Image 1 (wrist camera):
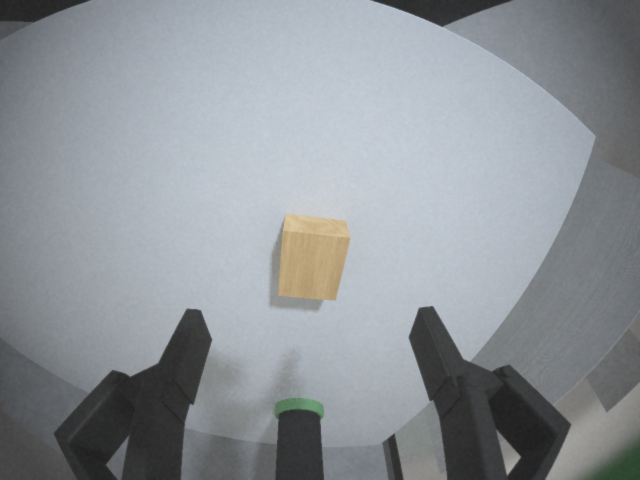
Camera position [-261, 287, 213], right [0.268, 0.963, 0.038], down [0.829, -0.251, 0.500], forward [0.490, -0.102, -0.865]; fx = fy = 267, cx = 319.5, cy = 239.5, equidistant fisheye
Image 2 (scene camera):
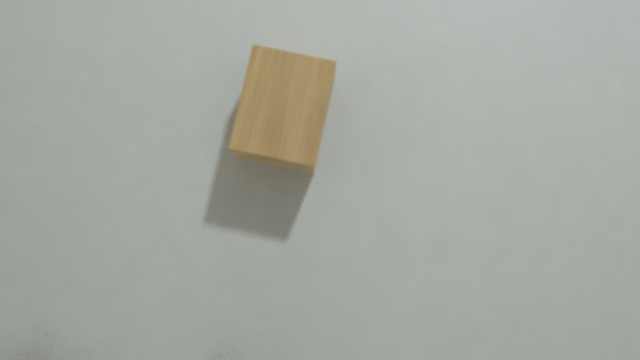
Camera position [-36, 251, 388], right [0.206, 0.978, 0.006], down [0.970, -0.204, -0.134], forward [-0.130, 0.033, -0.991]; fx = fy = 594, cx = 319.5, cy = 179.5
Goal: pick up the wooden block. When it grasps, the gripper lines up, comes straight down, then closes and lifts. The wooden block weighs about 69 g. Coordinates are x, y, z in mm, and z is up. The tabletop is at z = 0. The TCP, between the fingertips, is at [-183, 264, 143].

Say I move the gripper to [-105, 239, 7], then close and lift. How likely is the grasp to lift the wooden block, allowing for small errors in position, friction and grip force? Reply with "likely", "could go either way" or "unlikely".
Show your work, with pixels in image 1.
Open fingertips: [264, 279] and [351, 278]
Their height above the table: 7 mm
Way in: clear.
The fingers overlap it by 25 mm from their tips.
Width at the pads: 54 mm
Once gripped, the pads press on it head-on.
Weight: about 69 g
Center of mass: [311, 258], 31 mm horizontally from the middle of where it's gripped
The pads can hold that.
Answer: likely

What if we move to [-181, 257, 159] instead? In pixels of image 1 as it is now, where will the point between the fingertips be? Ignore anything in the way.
[294, 368]

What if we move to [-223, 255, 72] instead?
[273, 184]

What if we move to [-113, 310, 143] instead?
[422, 381]

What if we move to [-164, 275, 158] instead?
[350, 378]

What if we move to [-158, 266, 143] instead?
[330, 360]

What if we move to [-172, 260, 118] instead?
[308, 307]

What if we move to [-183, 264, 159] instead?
[310, 361]
